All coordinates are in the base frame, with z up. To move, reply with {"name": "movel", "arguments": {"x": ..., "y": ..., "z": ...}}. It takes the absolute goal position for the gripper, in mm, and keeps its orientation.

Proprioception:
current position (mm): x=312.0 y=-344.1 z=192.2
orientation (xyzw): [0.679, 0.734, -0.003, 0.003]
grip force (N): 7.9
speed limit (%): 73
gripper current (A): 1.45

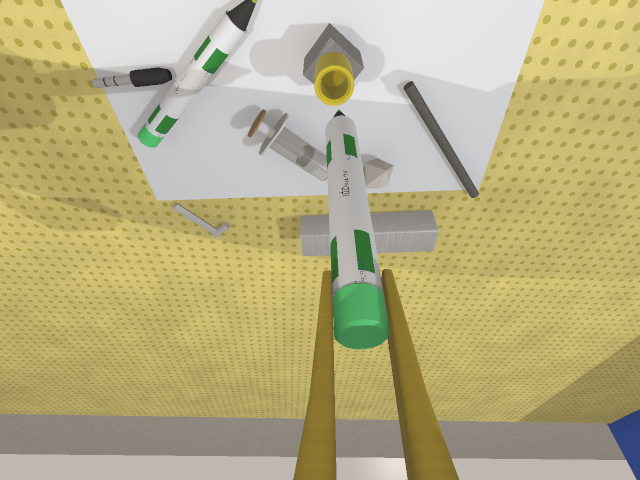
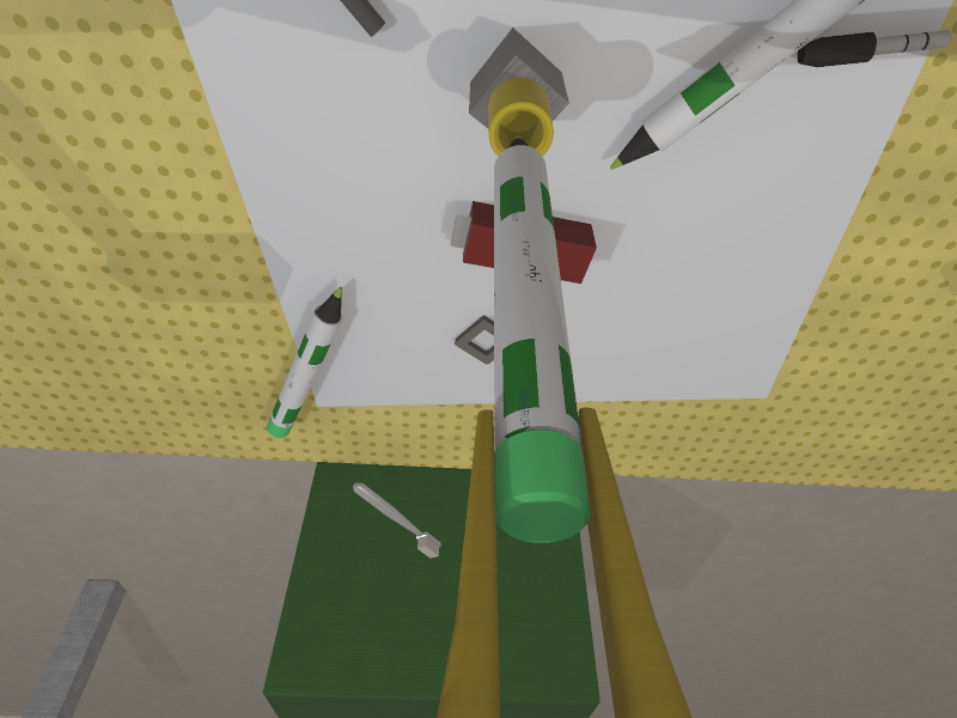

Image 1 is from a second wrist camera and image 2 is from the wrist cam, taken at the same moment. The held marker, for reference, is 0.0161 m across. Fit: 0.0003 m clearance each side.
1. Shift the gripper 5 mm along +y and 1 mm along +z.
{"name": "movel", "arguments": {"x": 312.0, "y": -339.1, "z": 193.2}}
